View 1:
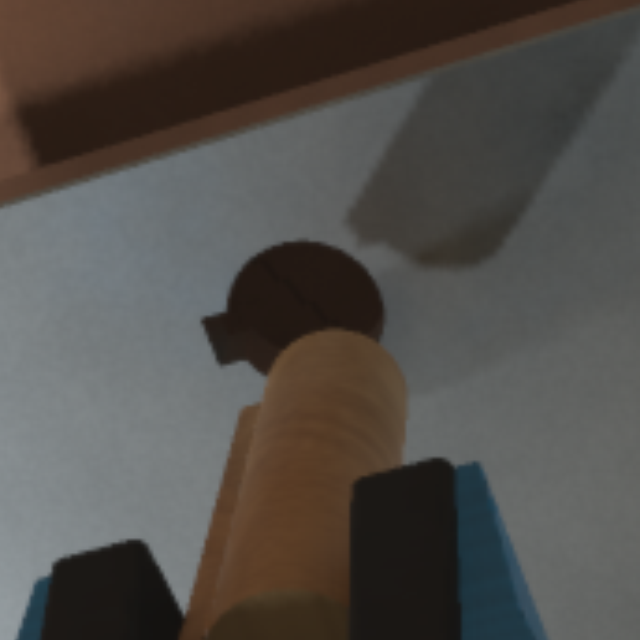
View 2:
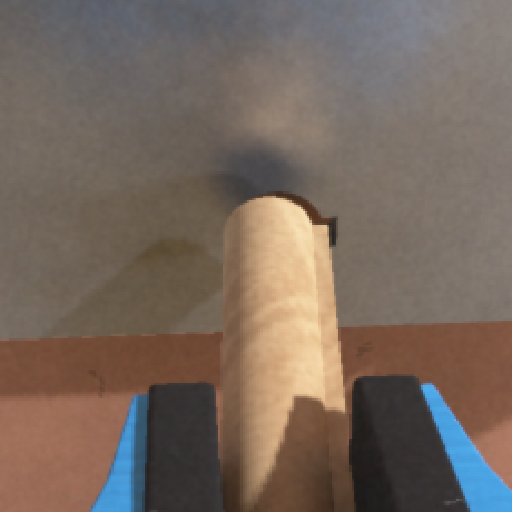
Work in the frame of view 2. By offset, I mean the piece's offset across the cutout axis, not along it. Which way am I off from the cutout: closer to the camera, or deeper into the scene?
Closer to the camera.

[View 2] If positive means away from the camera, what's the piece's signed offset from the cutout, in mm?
-5 mm

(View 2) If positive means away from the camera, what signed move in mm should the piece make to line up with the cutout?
+5 mm

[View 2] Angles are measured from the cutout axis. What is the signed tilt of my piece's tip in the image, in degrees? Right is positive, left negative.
4°

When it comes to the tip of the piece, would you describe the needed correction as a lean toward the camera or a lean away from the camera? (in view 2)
Away

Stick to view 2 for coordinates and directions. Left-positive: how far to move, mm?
-1 mm

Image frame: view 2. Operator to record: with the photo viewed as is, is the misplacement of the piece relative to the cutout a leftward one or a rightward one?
Leftward
